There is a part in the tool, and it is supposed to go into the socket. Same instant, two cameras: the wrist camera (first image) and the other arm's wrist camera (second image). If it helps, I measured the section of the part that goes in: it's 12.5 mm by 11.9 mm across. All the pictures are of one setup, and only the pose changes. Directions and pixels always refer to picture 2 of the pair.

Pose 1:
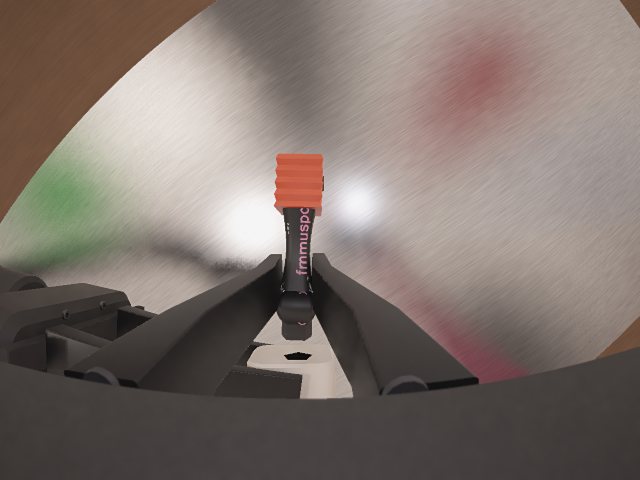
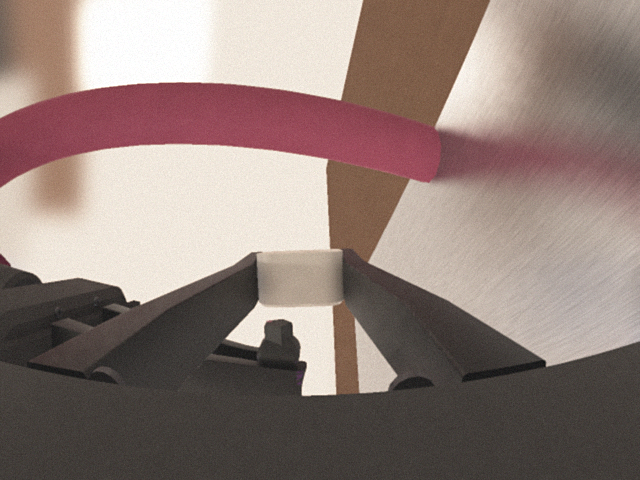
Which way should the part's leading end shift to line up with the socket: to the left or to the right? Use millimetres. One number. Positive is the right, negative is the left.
+7.2
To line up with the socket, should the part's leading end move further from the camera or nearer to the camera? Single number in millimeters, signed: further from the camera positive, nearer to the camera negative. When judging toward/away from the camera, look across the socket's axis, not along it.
-0.9
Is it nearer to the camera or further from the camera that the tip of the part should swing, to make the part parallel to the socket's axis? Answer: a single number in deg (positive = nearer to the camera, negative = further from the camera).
-3
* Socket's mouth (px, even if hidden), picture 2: [293, 298]
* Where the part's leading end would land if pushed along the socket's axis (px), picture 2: [275, 298]

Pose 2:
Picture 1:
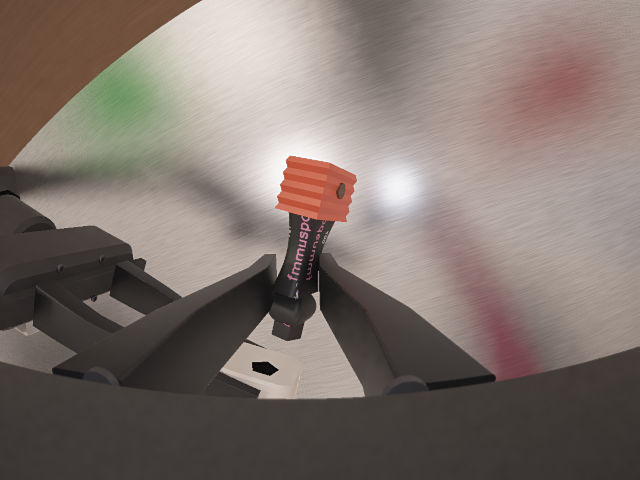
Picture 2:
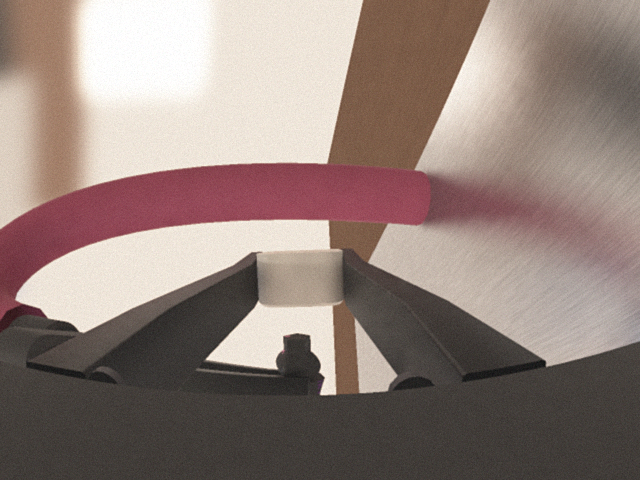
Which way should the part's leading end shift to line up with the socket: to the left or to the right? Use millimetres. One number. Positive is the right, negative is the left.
-0.7
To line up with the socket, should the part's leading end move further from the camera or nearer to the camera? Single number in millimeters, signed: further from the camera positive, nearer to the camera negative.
-5.8
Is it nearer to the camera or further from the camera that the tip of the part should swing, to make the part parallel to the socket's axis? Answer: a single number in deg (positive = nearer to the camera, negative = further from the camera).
0
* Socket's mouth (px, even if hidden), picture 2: [293, 298]
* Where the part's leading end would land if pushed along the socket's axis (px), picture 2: [294, 296]

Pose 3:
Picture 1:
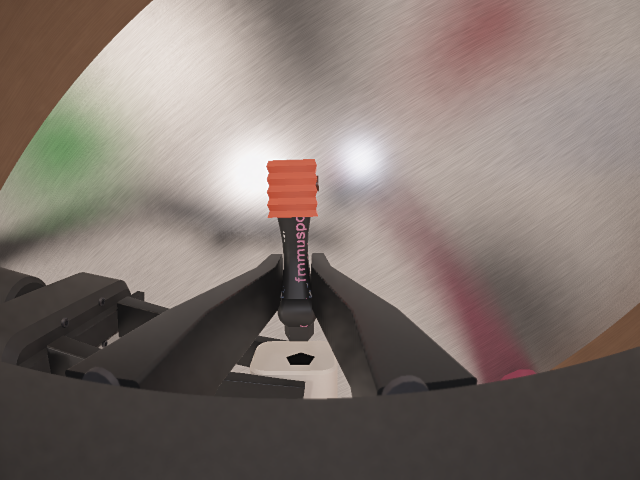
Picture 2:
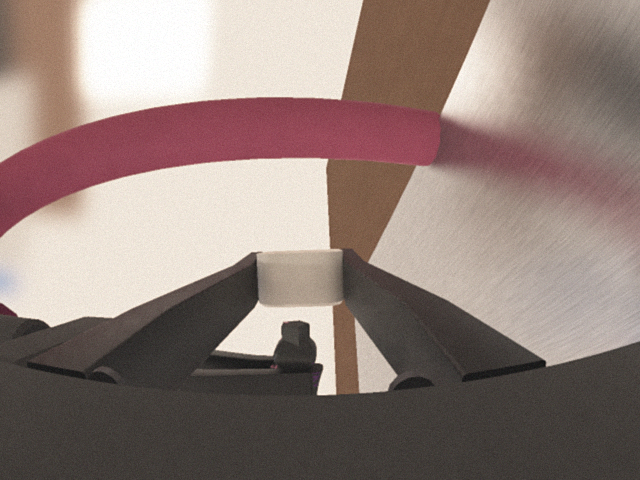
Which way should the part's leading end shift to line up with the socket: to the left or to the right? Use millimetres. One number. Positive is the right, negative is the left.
0.0
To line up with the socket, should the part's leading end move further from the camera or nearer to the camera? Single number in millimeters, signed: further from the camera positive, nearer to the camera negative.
0.0
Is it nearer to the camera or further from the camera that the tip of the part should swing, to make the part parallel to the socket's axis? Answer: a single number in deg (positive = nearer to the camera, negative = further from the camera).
0
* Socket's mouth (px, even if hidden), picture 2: [293, 298]
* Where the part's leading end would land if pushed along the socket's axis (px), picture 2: [293, 298]

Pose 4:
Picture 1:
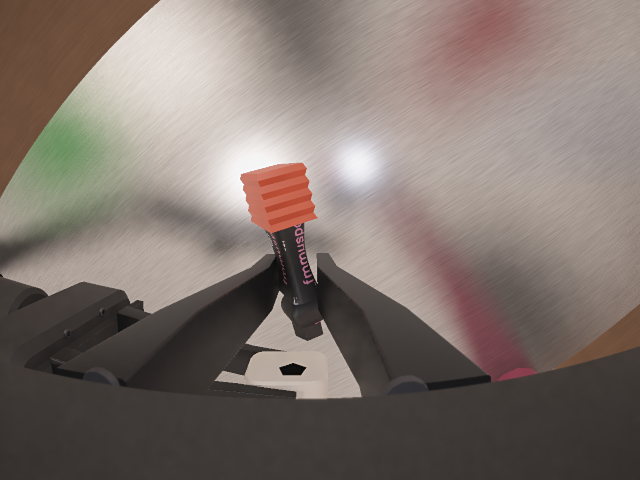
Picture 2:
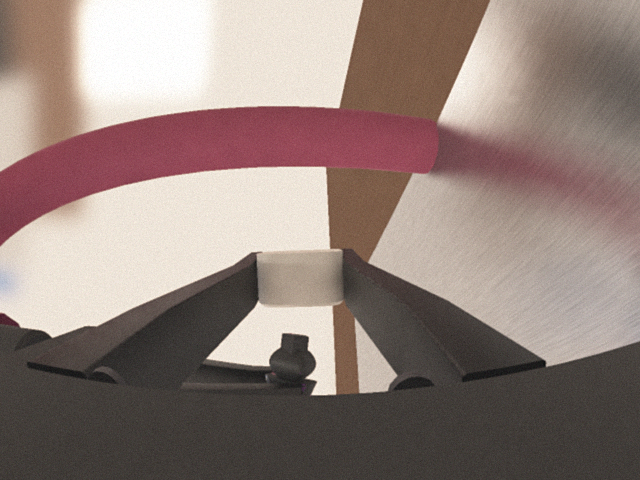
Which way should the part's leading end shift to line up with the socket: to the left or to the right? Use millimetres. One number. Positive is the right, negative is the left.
-0.6
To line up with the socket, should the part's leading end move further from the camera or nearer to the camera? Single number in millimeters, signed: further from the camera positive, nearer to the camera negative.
-8.7
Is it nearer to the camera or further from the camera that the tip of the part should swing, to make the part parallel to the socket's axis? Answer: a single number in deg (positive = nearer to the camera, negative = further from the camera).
+10
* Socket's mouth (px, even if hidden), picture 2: [293, 298]
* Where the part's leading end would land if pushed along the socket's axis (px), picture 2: [294, 295]

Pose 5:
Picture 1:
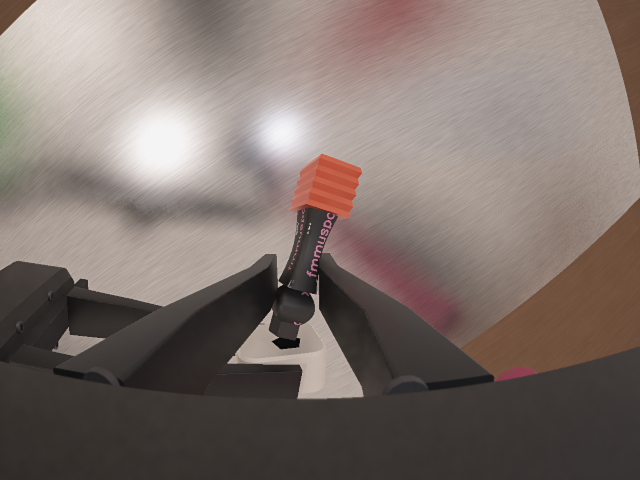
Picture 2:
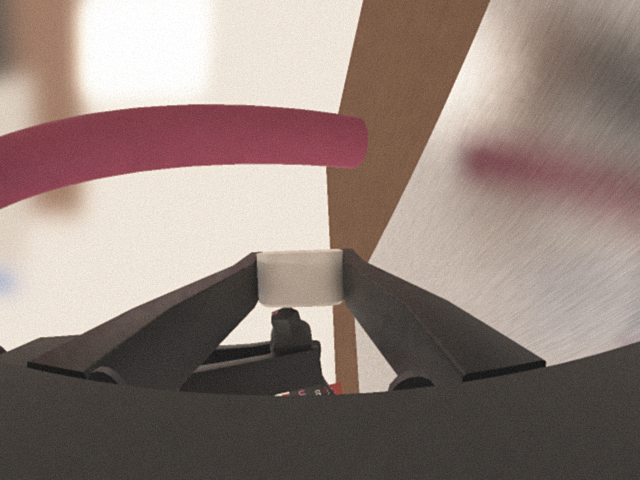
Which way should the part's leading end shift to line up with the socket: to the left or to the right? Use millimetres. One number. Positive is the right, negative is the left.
+4.5
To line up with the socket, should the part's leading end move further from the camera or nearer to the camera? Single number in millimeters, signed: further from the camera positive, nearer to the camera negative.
+1.9
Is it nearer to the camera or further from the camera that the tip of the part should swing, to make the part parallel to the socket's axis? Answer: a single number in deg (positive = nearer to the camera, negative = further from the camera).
-17
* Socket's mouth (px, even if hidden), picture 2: [293, 298]
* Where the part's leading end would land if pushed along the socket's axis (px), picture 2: [282, 299]

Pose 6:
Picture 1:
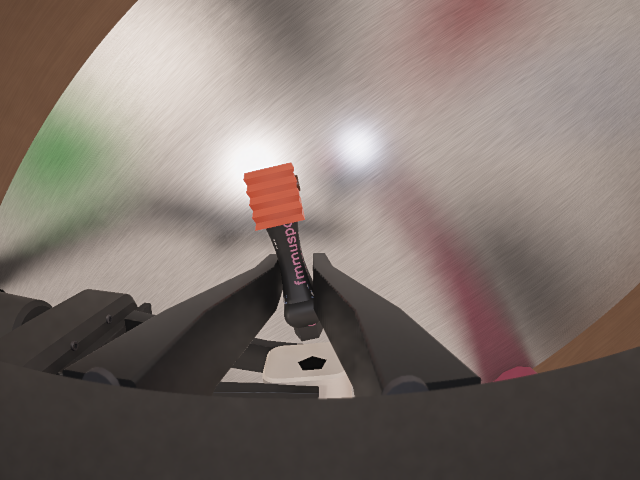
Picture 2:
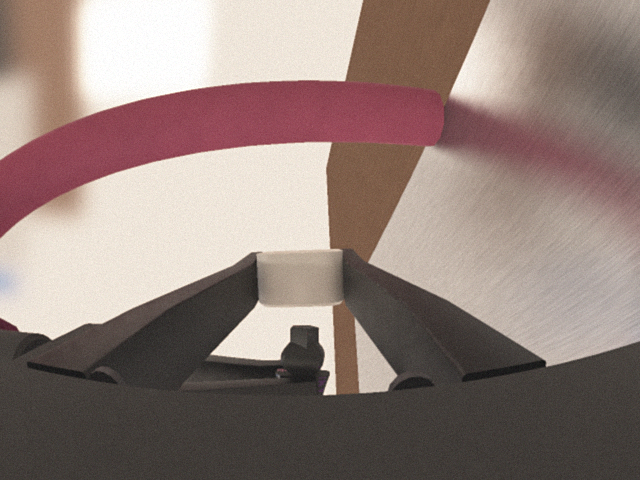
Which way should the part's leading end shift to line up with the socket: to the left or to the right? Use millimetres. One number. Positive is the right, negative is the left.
-4.0
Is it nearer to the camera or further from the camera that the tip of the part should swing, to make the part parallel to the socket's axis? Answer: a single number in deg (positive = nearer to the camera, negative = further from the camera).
+6
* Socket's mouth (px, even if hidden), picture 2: [293, 298]
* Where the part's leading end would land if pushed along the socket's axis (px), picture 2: [302, 298]
